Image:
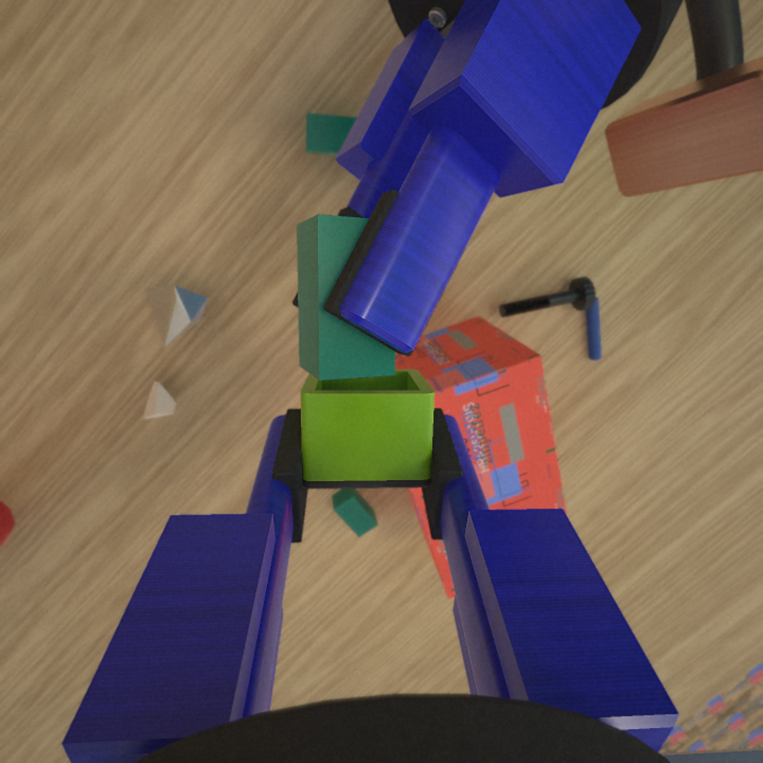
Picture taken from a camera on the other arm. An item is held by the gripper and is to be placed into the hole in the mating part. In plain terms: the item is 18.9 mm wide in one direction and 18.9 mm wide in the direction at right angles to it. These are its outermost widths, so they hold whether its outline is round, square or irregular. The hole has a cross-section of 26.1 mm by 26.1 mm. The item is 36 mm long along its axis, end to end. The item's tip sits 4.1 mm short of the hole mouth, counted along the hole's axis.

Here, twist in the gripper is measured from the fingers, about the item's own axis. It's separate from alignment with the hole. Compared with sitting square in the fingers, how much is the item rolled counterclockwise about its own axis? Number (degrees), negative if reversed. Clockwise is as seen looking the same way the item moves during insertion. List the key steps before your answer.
Across its tip, its midline runs from [308, 373] to [379, 368]
Square in the fingers, that would run from [309, 373] to [378, 368]
So it's rolled about 2° clockwise
Answer: -2
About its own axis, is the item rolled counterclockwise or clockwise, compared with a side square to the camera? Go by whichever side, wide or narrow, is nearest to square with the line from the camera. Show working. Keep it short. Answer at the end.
Across its tip, its midline runs from [308, 373] to [379, 368]
Square to the camera, that would run from [307, 370] to [382, 371]
So it's rolled about 19° counterclockwise
Answer: counterclockwise
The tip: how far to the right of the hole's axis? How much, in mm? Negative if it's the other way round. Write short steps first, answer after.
Tip at [345, 370], hole at [366, 379]
Gap along the axis ≈ 4.1 mm
Pushed straight in, it lands at [345, 386]
Its miss has a component of 21.0 px left
Scale that way ≈ 3.78 px/mm
Offset = 21.0 / 3.78 = 5.6 mm
Answer: -5.6
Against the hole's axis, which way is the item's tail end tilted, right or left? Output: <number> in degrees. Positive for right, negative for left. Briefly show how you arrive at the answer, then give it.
Tip at [345, 370]
30 mm back along its center line: [345, 247]
If it were straight, that would be at [345, 247]
The difference has a component of 0.3 px right
At about 4.18 px/mm, that's 0.3 / 4.18 = 0.1 mm
Its tail end leans asin(0.1 / 30) = 0° that way
Answer: 0
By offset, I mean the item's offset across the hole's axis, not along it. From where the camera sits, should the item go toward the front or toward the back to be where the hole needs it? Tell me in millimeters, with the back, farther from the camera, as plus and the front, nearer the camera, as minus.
+9.0 mm
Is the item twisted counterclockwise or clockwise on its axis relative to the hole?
counterclockwise
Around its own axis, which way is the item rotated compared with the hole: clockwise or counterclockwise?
counterclockwise
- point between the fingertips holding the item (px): [346, 328]
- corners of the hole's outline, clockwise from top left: [321, 370], [407, 371], [420, 390], [314, 390]
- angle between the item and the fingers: 29°
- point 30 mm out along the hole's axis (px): [367, 267]
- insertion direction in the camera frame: [-0.02, 0.98, 0.20]
